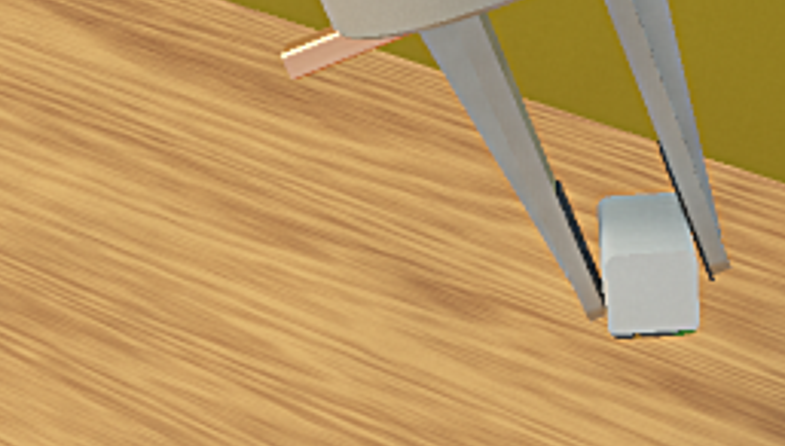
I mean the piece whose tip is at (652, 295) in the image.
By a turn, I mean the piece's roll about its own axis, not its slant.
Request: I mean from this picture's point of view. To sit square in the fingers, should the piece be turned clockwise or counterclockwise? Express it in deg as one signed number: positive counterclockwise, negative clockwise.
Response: 18.1
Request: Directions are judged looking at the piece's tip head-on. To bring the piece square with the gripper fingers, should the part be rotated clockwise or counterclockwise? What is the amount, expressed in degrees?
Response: Counterclockwise, 18.1 degrees
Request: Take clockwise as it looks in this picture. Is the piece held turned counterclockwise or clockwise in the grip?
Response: Clockwise
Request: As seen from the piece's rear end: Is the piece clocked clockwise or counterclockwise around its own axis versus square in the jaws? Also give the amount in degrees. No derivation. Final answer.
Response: Counterclockwise, 18.1 degrees
